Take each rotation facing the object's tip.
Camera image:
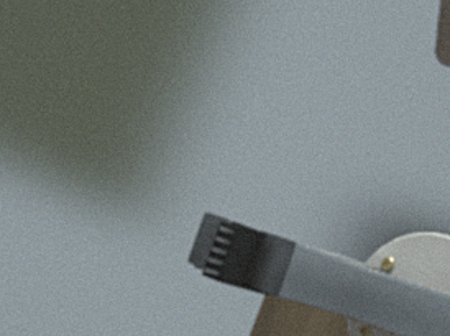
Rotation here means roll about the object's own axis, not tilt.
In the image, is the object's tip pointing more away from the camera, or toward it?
toward
